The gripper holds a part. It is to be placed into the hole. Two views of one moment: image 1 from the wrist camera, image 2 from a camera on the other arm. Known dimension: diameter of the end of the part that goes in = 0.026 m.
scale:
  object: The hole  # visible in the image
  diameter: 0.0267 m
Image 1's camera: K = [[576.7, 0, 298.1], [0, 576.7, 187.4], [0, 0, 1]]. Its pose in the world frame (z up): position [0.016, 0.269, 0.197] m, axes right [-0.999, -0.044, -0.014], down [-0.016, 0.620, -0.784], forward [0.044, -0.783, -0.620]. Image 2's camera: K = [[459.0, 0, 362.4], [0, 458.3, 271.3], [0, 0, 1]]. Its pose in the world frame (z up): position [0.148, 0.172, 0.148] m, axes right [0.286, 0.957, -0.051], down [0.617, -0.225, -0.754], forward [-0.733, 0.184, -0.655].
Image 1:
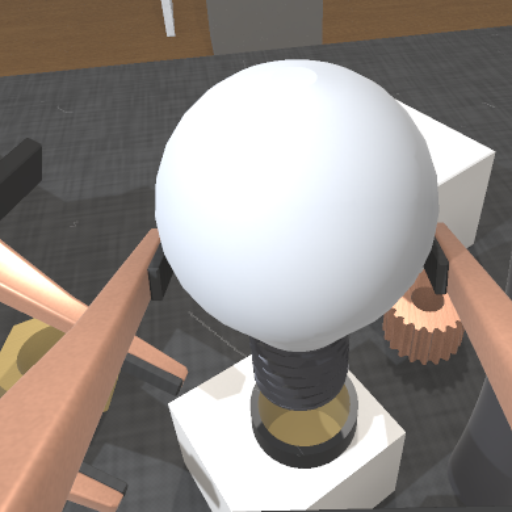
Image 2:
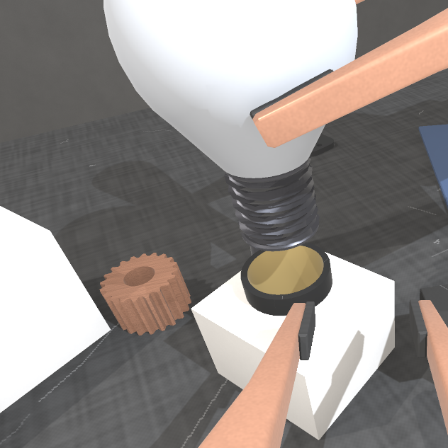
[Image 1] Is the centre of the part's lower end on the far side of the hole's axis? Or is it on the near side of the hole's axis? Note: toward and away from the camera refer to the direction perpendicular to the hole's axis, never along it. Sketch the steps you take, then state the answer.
Image 1: leading end at (300, 369), hole at (304, 401)
Image 2: leading end at (280, 228), hole at (285, 268)
Let g be the gap along the axis, d the offset away from image 1's camera, and s the offset to the right in image 1
s ≈ -0.8 mm
In image 1 it looks 8.0 mm out along the axis: 0.52 g + 0.85 d = 8.0
In image 2 it looks 12.9 mm out along the axis: 0.78 g - 0.05 d + 0.63 s = 12.9
Solving: g = 17.1 mm, d = -1.1 mm
So: Near side

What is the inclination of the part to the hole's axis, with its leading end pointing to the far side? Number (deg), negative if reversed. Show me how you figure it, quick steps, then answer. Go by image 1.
If it were straight, the part would be seen about 34° from end-on
It's seen about 34° from end-on
Its rear end leans 34 - 34 = 0°
So: 0
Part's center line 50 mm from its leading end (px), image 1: (297, 233)
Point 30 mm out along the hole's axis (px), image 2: (269, 194)
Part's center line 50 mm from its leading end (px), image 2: (247, 68)
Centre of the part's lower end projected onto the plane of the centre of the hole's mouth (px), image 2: (289, 268)
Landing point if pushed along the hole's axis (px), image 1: (301, 404)

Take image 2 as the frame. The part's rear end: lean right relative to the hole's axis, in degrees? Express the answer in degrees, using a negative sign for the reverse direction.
0

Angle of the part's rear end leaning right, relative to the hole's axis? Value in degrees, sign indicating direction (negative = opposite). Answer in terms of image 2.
0
